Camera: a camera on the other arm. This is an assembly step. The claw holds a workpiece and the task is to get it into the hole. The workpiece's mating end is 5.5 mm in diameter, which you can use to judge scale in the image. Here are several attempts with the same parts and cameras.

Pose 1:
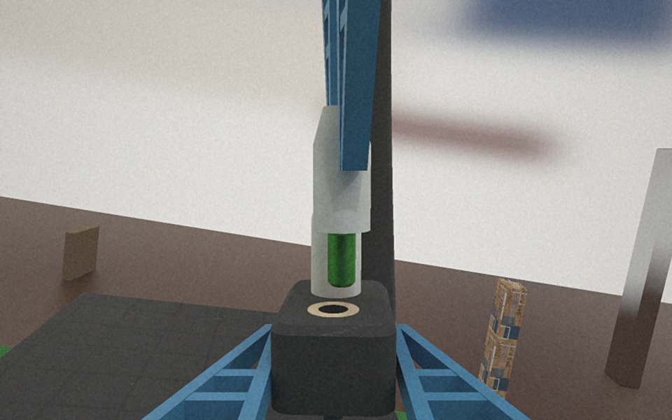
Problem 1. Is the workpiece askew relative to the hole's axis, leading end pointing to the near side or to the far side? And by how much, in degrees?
0.0°
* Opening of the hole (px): (333, 309)
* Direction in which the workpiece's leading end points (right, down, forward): [0.00, 1.00, 0.10]
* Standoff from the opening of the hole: 4.7 mm

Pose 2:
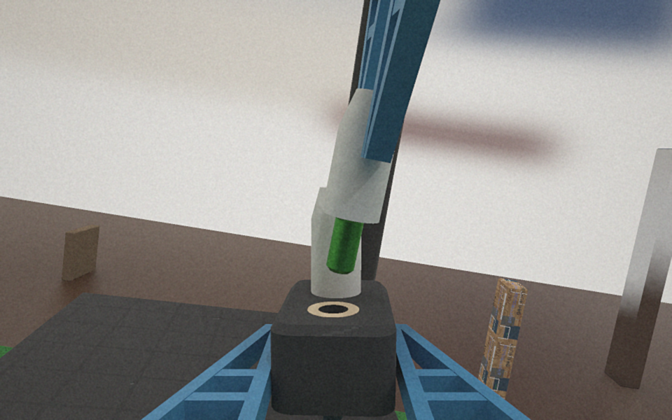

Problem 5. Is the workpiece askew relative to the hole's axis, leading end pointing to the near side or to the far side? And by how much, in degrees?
2.8° to the far side
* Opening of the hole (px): (333, 309)
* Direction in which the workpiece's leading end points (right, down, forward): [-0.20, 0.97, 0.14]
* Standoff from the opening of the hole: 7.8 mm

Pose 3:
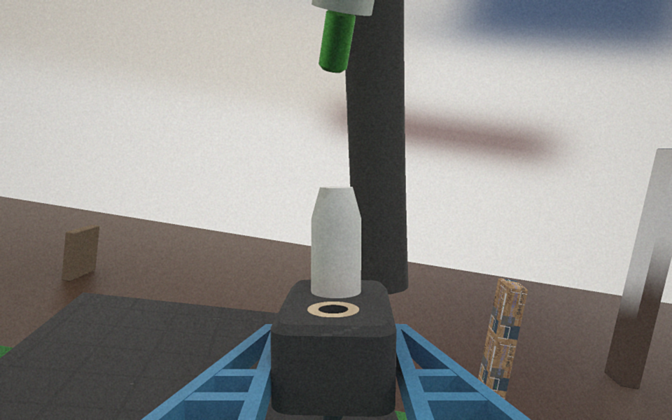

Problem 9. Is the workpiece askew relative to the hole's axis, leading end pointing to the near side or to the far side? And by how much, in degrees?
22.4° to the far side
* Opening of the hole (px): (333, 309)
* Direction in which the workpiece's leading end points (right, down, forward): [-0.16, 0.87, 0.46]
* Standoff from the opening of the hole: 46.2 mm

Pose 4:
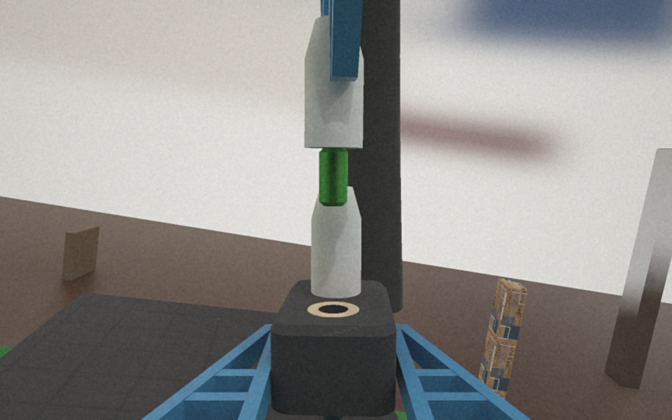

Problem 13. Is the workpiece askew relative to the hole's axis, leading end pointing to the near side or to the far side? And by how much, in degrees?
0.1° to the near side
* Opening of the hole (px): (333, 309)
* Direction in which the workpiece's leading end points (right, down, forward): [-0.01, 1.00, 0.10]
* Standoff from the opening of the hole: 20.4 mm

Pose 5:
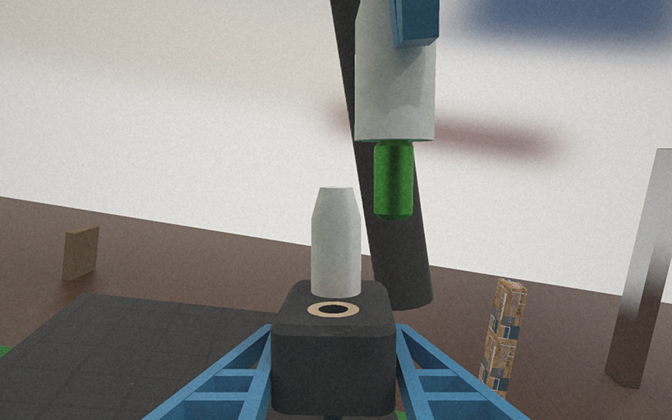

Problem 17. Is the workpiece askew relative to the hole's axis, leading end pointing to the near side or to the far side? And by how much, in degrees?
0.0°
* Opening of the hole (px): (333, 309)
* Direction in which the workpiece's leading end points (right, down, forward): [0.00, 1.00, 0.10]
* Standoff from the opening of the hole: 20.7 mm

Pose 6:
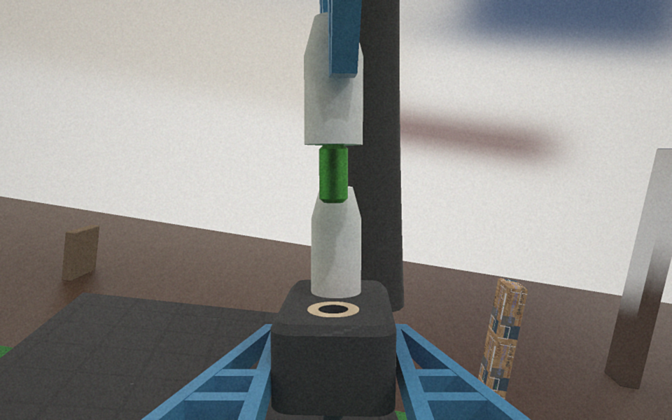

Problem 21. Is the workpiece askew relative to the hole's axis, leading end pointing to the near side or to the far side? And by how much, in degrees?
0.0°
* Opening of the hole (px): (333, 309)
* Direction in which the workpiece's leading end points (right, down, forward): [0.00, 1.00, 0.10]
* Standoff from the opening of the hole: 21.0 mm

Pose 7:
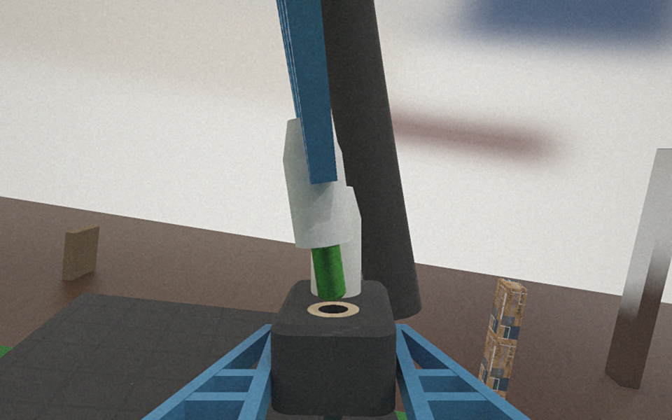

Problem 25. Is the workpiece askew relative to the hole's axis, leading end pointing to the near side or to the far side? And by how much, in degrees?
0.5° to the far side
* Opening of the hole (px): (333, 309)
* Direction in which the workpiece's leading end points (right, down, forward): [0.14, 0.98, 0.11]
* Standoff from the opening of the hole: 2.8 mm

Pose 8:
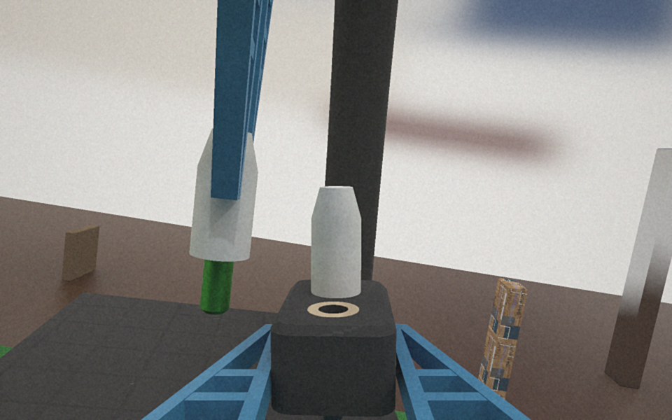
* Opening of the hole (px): (333, 309)
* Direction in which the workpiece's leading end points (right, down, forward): [-0.12, 0.99, 0.09]
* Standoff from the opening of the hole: 0.4 mm
